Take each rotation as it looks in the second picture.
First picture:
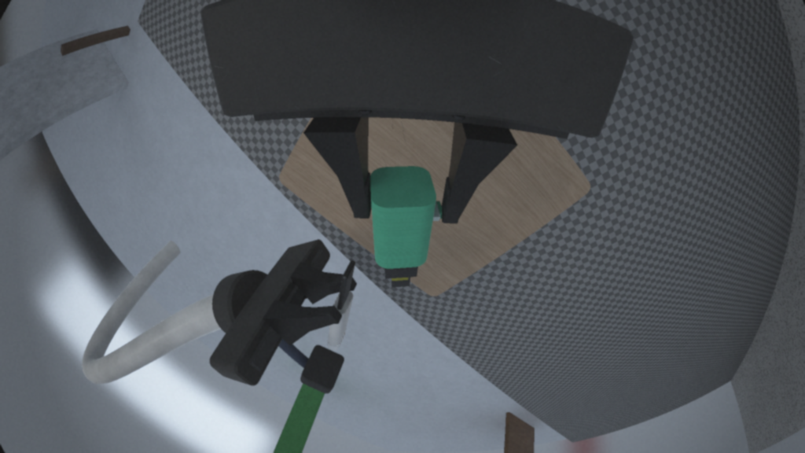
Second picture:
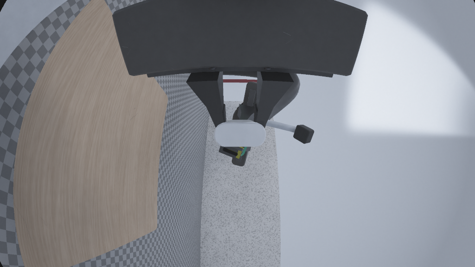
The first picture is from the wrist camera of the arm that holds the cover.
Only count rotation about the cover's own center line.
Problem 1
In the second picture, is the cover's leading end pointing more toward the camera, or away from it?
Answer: toward

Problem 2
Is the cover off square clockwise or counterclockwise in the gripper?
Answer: clockwise
